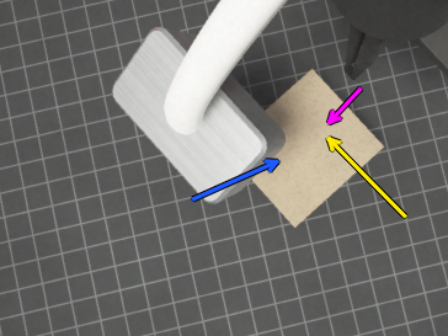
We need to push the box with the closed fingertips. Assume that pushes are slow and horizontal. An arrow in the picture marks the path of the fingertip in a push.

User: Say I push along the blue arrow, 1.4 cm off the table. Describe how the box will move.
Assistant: It slides along with almost no turn.
